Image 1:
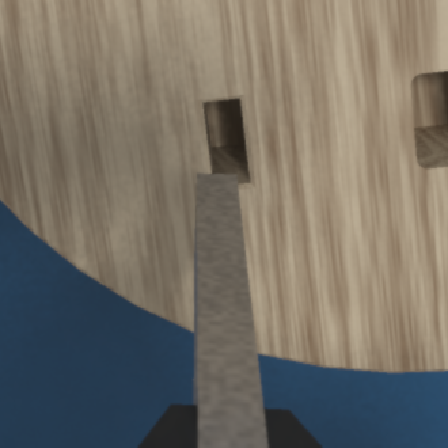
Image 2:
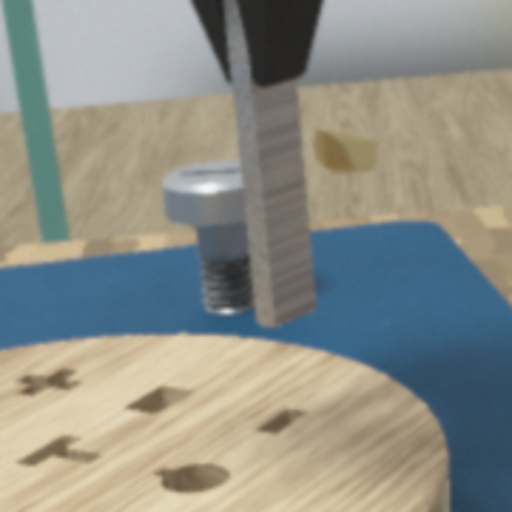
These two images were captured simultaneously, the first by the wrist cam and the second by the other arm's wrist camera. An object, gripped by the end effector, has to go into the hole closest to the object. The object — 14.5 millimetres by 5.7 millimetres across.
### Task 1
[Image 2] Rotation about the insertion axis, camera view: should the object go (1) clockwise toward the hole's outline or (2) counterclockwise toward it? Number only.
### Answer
2

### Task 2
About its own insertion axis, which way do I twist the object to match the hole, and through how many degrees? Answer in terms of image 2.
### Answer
Counterclockwise, through 9 degrees.

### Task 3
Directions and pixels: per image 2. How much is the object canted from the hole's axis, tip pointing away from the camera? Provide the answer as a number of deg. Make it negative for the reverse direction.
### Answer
0

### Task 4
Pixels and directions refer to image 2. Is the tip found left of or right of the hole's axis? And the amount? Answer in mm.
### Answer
Right, 4 mm
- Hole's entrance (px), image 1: (226, 144)
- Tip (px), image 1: (215, 220)
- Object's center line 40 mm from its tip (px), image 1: (222, 378)
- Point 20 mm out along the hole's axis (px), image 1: (231, 189)
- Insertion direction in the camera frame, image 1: [0.06, -0.23, 0.97]
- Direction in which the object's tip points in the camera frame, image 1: [0.06, -0.23, 0.97]
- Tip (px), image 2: (287, 317)
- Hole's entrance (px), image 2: (281, 418)
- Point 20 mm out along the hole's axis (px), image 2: (273, 339)
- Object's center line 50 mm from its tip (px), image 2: (266, 97)
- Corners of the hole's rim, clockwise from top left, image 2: (252, 429), (287, 405), (309, 409), (275, 432)
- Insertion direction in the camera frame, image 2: [0.09, 0.90, 0.42]
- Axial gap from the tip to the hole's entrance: 25 mm
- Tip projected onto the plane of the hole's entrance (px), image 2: (296, 416)
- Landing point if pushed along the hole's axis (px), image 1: (212, 159)
